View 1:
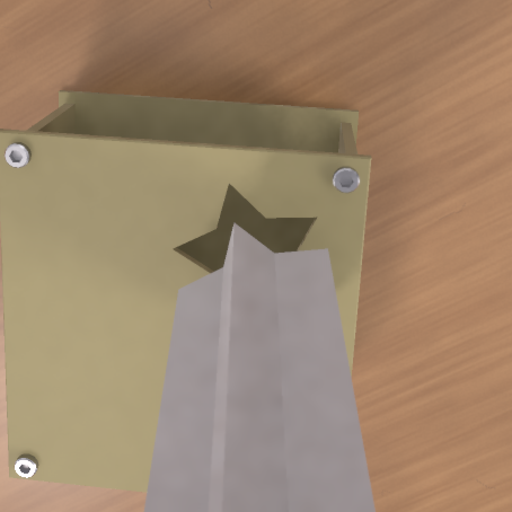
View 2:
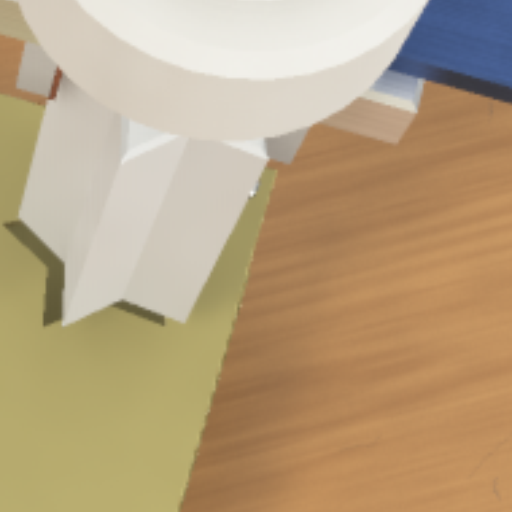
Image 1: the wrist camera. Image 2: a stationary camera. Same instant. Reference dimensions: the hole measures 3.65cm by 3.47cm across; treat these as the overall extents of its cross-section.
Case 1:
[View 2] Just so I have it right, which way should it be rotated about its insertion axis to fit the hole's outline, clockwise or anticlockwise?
Clockwise

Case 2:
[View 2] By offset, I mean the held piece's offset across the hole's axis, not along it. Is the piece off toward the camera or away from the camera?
toward the camera

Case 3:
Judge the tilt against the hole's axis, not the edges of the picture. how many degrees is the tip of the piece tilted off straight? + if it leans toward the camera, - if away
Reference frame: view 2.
-9°

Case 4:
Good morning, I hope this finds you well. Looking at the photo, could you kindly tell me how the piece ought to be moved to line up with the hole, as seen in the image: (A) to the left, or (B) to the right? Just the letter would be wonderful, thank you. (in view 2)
A

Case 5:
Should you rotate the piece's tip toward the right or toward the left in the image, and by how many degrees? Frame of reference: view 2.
Toward the right, 4°
